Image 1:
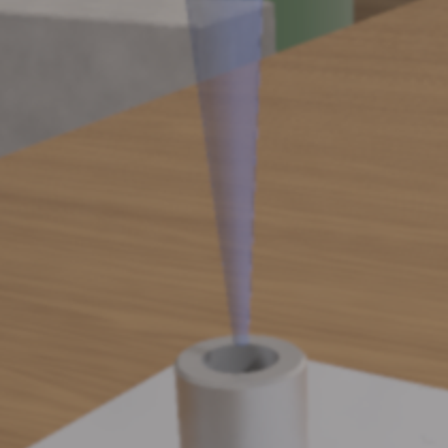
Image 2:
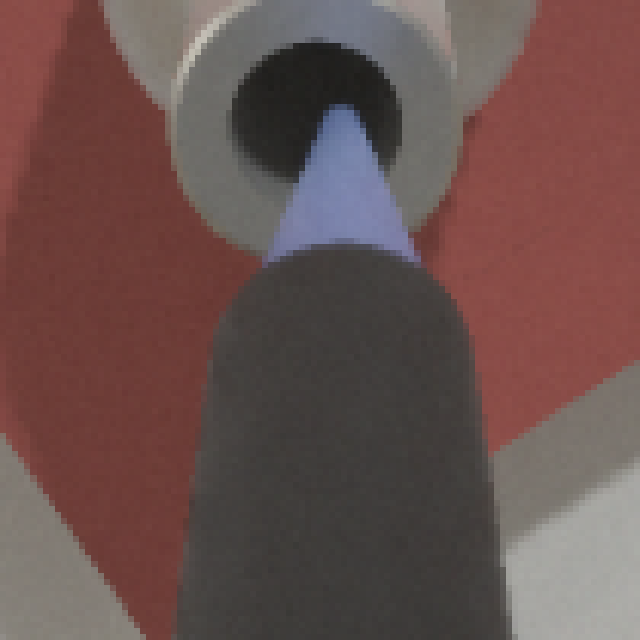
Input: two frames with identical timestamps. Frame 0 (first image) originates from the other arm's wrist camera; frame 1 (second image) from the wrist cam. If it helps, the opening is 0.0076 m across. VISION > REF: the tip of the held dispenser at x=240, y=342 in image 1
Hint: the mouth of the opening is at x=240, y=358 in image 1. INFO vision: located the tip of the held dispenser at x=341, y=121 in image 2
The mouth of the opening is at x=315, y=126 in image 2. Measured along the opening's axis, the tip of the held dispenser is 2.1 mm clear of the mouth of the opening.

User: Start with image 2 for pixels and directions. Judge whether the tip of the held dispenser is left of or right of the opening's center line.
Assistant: Right

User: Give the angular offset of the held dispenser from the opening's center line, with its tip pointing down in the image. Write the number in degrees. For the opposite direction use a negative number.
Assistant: 0

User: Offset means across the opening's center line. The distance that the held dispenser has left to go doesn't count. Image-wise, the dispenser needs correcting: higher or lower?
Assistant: Lower

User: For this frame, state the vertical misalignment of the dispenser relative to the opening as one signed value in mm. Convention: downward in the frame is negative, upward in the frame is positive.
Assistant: +0.7 mm

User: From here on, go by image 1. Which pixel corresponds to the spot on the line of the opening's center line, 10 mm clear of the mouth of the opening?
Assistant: x=235, y=259

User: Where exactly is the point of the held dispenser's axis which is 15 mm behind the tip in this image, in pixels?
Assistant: x=233, y=189

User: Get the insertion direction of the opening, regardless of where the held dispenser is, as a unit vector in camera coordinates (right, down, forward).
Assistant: [0.03, 0.91, 0.41]

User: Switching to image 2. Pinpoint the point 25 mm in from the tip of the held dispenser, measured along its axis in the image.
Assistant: x=341, y=277

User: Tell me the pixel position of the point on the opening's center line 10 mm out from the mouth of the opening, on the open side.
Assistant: x=314, y=181

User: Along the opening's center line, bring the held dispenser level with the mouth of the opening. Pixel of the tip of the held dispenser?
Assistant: x=341, y=111

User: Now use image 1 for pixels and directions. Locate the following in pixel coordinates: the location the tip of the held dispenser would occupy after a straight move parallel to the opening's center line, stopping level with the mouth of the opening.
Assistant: x=241, y=363

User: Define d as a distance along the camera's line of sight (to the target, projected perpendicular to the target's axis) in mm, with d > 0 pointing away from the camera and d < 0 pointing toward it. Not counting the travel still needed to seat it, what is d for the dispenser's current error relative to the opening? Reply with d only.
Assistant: -1.3

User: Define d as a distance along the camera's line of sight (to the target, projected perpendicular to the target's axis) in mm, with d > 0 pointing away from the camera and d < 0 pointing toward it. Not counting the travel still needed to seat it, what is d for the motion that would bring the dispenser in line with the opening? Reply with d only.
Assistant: 1.3
